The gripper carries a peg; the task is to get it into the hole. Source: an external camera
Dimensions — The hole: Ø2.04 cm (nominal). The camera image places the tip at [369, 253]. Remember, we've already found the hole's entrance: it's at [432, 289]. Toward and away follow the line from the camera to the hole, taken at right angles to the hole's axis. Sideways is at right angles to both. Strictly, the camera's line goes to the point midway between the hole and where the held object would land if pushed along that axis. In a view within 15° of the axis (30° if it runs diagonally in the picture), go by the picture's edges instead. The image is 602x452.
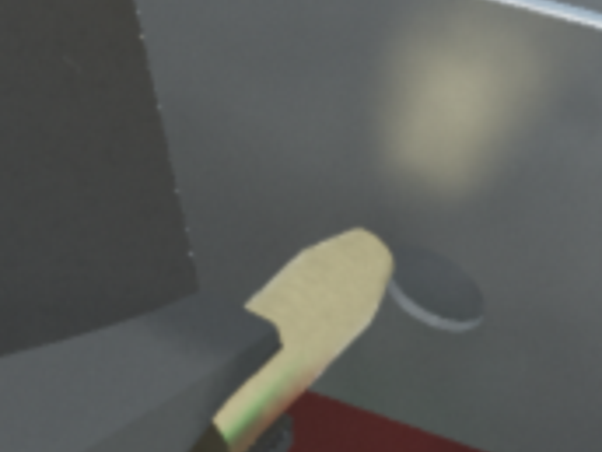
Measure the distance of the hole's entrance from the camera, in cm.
33.6 cm

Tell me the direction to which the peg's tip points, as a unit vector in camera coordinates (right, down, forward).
[0.54, -0.53, 0.66]

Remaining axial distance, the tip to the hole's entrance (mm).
9.1 mm

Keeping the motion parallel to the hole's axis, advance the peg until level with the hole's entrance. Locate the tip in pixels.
[394, 217]

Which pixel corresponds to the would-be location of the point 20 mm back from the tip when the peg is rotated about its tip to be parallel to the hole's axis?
[311, 338]

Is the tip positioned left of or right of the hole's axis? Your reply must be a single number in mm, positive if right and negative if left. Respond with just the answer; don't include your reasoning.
-12.4

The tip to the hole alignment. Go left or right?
right

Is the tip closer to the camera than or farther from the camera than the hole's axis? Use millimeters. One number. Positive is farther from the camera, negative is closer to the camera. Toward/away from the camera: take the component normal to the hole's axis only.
-11.3

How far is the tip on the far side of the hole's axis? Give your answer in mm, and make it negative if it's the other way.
-11.3

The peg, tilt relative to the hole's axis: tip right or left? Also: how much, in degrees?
right, 9.1°

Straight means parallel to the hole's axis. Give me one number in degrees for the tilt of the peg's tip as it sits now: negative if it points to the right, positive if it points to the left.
-9.1°

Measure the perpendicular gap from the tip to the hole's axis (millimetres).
16.8 mm
